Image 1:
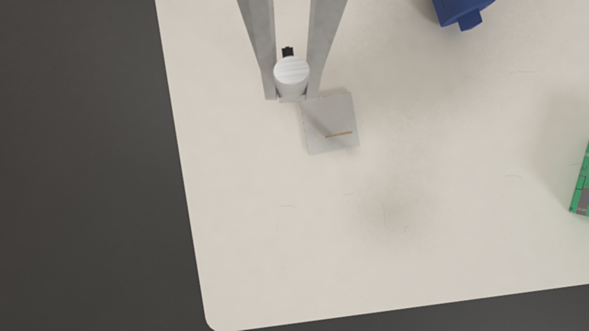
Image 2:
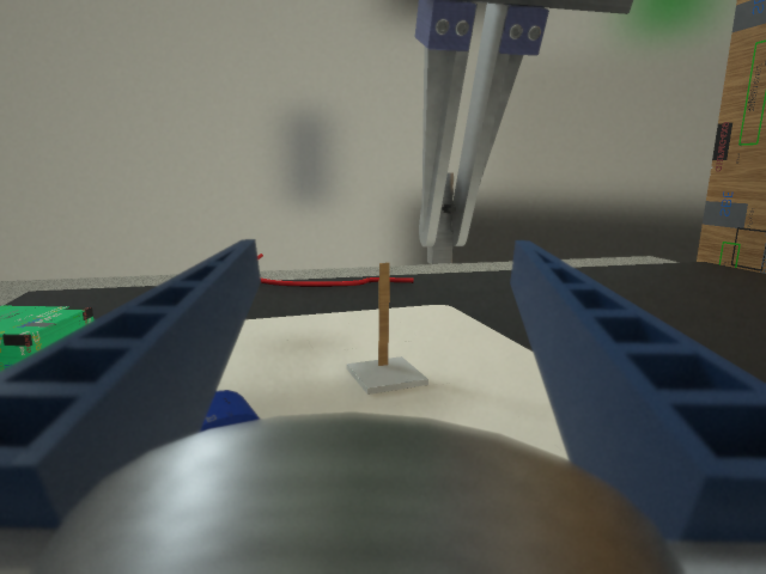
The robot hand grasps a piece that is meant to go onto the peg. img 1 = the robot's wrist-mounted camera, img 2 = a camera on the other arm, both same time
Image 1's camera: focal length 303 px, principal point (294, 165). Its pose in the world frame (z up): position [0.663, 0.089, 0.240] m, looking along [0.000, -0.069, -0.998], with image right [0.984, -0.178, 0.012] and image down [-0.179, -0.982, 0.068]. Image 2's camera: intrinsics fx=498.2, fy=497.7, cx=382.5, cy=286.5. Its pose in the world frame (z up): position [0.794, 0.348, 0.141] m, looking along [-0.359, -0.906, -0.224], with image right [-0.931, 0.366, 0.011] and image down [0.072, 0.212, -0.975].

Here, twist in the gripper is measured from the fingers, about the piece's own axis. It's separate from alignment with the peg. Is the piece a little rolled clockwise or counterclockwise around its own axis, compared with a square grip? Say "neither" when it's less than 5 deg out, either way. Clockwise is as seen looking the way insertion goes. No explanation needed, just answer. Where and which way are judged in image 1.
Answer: Counterclockwise
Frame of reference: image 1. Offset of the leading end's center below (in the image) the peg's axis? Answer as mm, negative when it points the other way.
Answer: -18.1
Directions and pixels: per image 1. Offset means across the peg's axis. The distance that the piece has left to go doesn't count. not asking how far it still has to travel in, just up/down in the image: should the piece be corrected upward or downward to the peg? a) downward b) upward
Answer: a
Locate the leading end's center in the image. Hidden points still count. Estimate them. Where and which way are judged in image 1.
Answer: (291, 94)
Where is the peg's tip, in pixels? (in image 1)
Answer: (345, 133)
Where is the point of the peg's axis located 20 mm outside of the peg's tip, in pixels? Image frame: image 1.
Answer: (354, 131)
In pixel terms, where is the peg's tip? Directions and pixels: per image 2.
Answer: (384, 263)
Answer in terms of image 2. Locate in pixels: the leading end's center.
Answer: (439, 263)
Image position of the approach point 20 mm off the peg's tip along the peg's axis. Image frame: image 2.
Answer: (385, 227)
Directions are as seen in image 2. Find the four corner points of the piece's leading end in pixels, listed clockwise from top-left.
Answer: (426, 262), (446, 261), (452, 263), (431, 264)
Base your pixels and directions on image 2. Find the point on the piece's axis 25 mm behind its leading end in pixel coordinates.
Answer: (441, 216)
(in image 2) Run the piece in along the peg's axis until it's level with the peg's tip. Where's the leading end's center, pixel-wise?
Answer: (439, 267)
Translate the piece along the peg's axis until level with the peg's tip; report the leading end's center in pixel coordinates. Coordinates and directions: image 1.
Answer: (291, 95)
